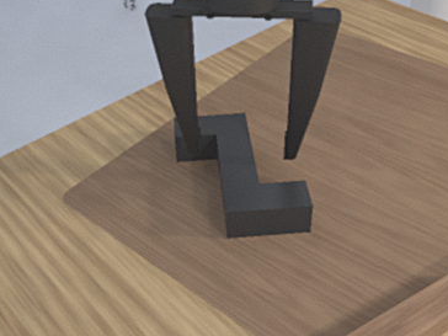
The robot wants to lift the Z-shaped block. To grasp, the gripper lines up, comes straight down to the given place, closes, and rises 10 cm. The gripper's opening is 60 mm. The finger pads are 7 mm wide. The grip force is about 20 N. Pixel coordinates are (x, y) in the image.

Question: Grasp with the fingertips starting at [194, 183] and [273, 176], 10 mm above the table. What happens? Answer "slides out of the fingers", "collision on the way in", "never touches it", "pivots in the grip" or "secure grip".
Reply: secure grip
